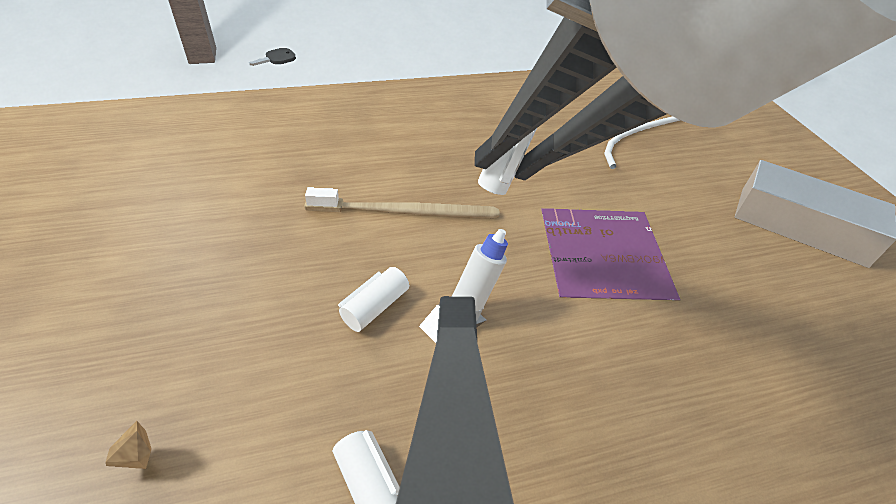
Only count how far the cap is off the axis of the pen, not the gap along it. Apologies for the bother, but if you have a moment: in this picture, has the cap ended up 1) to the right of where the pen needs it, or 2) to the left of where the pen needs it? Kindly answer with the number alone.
2
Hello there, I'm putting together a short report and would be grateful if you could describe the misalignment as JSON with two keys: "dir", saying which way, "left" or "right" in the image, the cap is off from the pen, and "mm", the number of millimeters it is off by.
{"dir": "left", "mm": 16}
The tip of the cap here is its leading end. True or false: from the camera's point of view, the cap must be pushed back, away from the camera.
False
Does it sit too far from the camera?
Yes.
